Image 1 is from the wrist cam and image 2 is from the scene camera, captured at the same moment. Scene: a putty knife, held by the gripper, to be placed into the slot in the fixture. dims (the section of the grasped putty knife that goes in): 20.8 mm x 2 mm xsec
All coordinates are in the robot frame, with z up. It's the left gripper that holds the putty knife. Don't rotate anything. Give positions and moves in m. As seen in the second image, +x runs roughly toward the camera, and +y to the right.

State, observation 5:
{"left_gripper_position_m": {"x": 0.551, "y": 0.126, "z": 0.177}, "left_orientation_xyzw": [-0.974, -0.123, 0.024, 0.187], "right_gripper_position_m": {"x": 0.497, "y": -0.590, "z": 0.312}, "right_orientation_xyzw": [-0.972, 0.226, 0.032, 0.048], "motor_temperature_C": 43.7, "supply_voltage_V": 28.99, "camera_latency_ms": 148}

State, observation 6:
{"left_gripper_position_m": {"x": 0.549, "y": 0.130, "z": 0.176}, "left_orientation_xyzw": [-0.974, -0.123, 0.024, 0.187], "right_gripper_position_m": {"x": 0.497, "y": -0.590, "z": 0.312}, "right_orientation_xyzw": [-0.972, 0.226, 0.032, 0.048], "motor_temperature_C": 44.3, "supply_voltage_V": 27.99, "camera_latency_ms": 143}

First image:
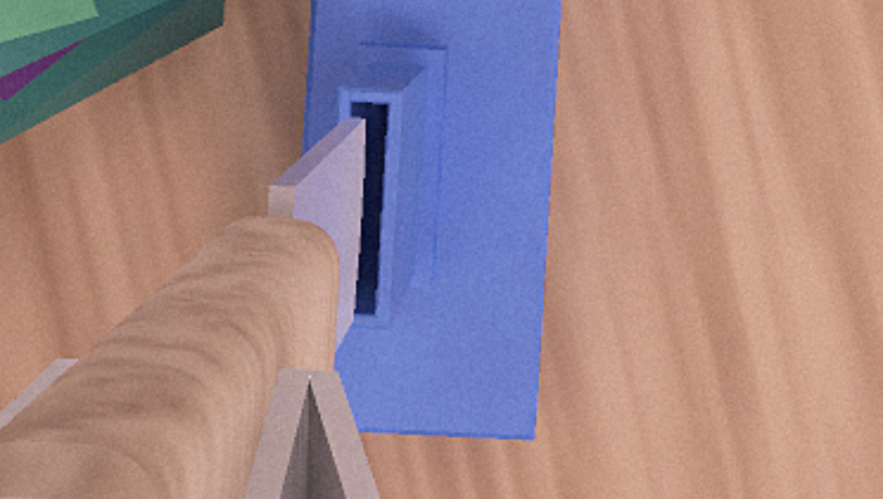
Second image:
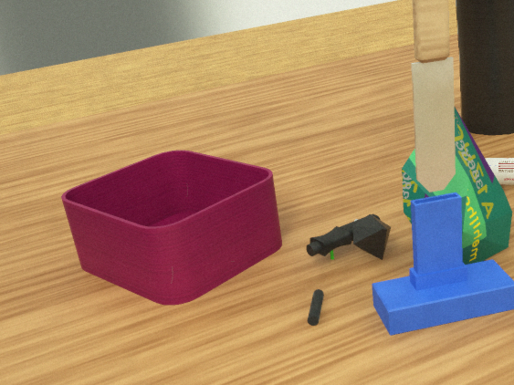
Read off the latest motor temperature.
44.3 C

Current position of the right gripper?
{"x": 0.497, "y": -0.590, "z": 0.312}
